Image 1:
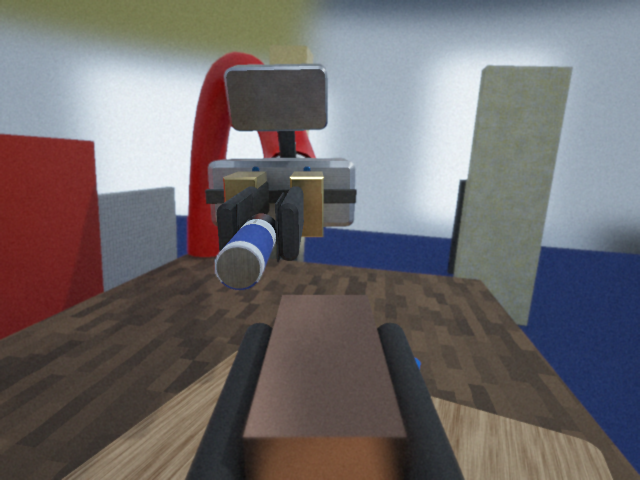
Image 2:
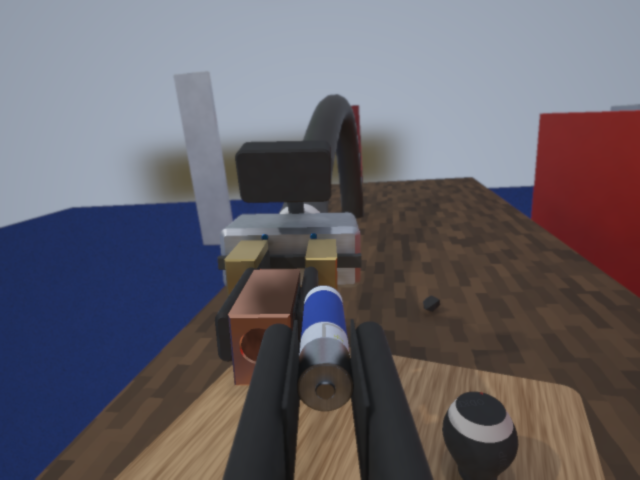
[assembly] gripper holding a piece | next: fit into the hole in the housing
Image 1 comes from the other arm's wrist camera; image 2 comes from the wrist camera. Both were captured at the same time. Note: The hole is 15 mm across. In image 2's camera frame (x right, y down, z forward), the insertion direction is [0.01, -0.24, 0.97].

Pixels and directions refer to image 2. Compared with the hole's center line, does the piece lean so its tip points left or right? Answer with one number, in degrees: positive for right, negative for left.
-1.3
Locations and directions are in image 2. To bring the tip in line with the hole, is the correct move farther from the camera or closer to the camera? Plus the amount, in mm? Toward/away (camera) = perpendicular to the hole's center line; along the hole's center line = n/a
Farther, 25.3 mm
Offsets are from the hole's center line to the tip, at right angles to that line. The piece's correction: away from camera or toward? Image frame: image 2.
Away from the camera.
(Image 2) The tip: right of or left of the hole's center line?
Right
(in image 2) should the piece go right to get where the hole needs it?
no
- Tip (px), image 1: (238, 268)
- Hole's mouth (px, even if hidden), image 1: (326, 335)
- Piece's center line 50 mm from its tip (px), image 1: (262, 229)
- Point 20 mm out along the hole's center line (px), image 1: (326, 306)
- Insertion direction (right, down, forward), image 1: [0.00, 0.25, -0.97]
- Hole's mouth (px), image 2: (259, 346)
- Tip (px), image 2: (323, 303)
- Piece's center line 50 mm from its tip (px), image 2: (325, 388)
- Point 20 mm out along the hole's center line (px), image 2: (249, 376)
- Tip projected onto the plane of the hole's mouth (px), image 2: (323, 299)
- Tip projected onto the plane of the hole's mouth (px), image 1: (235, 272)
